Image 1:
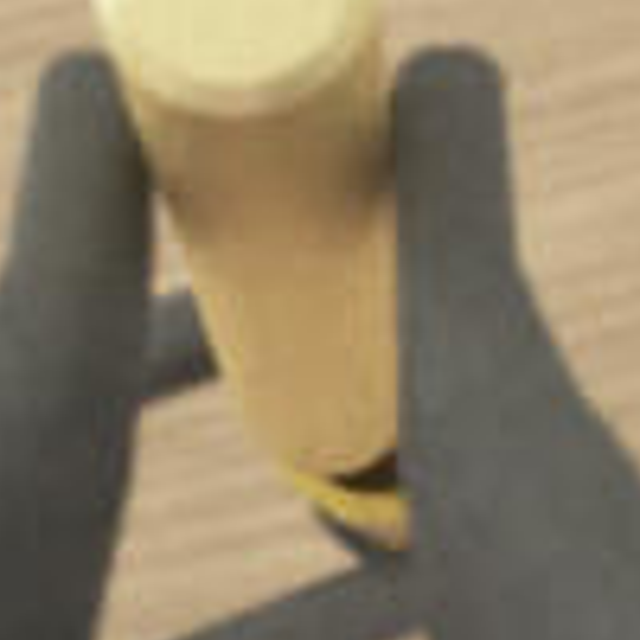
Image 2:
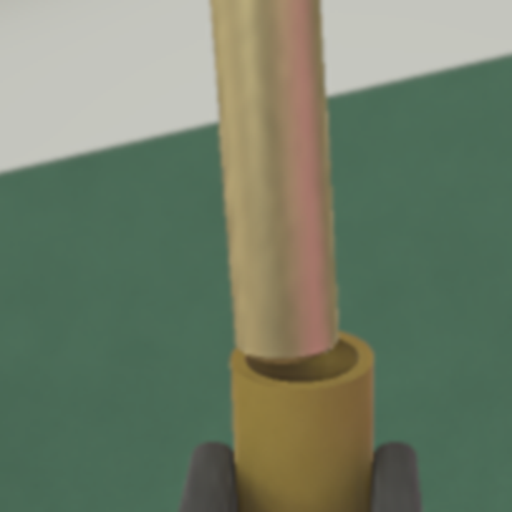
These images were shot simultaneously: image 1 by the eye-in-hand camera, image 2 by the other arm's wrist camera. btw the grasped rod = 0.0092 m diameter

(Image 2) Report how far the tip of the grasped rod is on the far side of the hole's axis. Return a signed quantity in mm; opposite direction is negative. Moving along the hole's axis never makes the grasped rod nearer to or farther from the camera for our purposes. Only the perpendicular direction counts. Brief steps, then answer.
Tip at (288, 348), hole at (302, 357)
Gap along the axis ≈ 2.0 mm
Pushed straight in, it lands at (288, 369)
Its miss has a component of 11.7 px nearer to the camera
Scale that way ≈ 4.85 px/mm
Offset = 11.7 / 4.85 = 2.4 mm
Final answer: -2.4
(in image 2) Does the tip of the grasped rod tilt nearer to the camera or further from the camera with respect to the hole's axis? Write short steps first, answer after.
If it were straight, the grasped rod would be seen about 64° from end-on
It's seen about 70° from end-on
Its tail end leans 70 - 64 = 6° further from the camera, so its tip points nearer to the camera
Final answer: nearer
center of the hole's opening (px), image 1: (382, 394)
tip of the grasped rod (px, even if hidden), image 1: (324, 387)
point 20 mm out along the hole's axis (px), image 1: (337, 352)
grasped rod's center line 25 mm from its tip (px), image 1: (302, 287)
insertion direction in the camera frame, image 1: [0.10, 0.20, 0.98]
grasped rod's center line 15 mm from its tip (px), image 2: (277, 185)
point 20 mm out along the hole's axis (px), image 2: (298, 147)
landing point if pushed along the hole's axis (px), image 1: (329, 391)
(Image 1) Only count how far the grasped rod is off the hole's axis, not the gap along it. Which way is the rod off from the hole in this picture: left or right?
left
